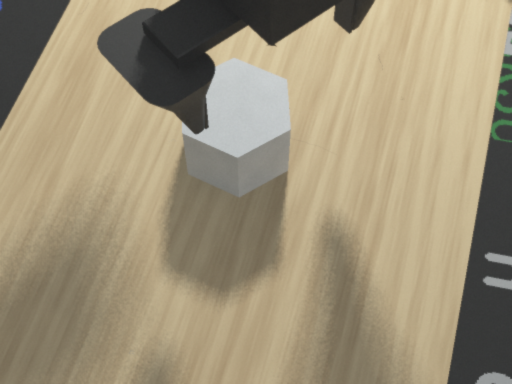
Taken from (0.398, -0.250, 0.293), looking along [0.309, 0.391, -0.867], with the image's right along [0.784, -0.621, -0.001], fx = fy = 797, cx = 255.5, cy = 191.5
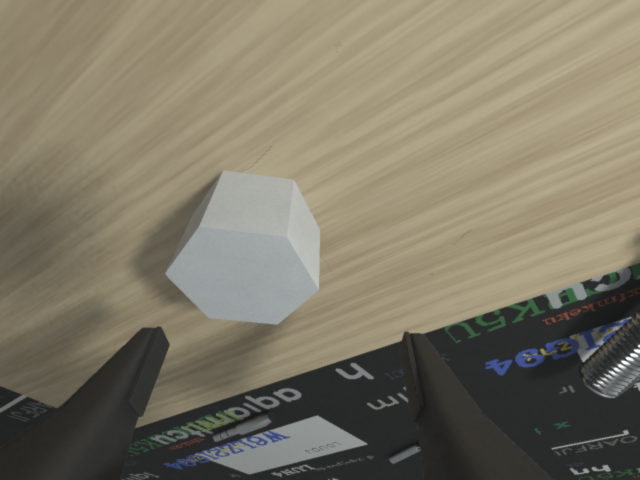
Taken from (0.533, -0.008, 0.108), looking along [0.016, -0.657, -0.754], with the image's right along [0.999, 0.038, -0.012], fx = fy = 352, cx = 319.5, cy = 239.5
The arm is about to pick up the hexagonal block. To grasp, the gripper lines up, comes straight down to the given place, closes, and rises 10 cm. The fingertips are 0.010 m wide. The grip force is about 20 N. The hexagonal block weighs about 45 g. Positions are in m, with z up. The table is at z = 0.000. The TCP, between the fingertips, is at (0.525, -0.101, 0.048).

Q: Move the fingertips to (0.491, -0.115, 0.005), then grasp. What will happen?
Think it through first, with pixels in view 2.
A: Open fingertips: (128, 263) and (298, 267)
Their height above the table: 0.005 m
Way in: a finger hits the hexagonal block at (299, 305).
Answer: A finger hits the hexagonal block on the way in.
